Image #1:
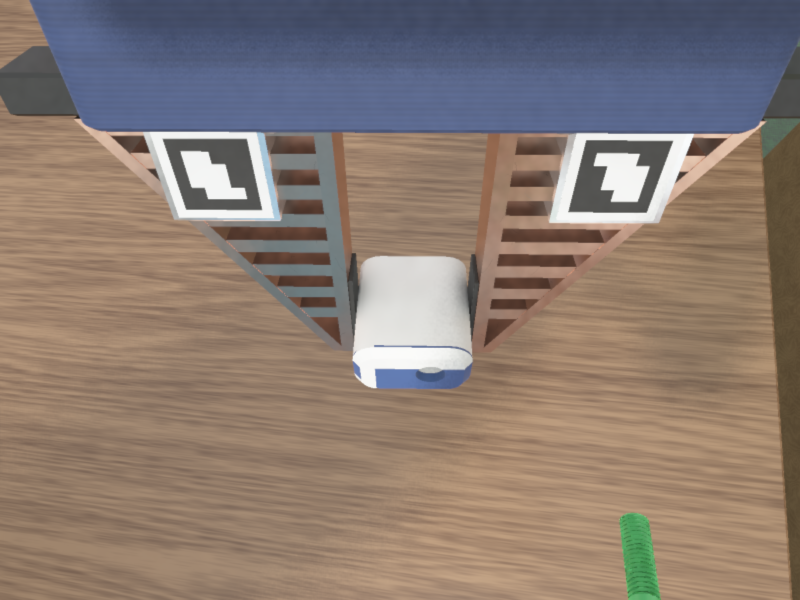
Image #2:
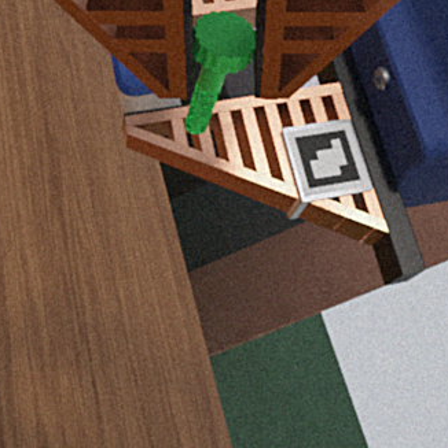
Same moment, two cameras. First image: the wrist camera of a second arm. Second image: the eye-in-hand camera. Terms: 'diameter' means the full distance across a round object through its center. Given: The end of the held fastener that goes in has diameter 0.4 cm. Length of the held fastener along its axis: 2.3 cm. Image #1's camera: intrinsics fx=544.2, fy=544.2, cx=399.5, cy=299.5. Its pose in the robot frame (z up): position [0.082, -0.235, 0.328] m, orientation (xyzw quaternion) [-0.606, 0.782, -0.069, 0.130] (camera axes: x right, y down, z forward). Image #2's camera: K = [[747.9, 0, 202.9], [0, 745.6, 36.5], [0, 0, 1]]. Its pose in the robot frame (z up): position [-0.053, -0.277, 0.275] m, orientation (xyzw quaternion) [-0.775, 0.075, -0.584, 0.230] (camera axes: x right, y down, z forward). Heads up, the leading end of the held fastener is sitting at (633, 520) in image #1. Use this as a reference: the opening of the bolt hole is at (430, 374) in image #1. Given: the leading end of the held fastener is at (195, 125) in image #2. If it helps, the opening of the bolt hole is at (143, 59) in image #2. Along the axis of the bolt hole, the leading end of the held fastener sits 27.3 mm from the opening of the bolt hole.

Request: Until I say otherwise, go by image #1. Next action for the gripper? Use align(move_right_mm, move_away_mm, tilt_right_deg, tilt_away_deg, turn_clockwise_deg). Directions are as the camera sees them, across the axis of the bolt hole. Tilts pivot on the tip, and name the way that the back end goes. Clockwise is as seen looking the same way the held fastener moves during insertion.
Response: align(-29.1, 0.5, 8, 18, 0)
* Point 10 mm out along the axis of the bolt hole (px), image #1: (431, 425)
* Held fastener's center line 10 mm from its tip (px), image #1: (643, 590)
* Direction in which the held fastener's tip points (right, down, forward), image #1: [0.22, -0.58, 0.79]
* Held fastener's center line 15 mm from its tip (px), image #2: (214, 68)
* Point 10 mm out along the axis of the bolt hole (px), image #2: (139, 37)
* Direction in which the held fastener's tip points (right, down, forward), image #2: [-0.20, 0.67, 0.71]
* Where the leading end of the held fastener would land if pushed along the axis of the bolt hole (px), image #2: (199, 176)
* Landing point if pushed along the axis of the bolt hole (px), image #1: (595, 357)

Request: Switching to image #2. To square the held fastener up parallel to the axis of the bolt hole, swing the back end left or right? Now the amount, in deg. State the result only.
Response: 15° left

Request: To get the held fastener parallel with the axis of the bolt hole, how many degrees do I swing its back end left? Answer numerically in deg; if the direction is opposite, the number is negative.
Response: 15

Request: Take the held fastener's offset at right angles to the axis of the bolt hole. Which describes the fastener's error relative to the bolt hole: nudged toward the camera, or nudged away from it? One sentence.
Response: It's nudged toward the camera.

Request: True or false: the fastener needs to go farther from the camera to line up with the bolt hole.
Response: True
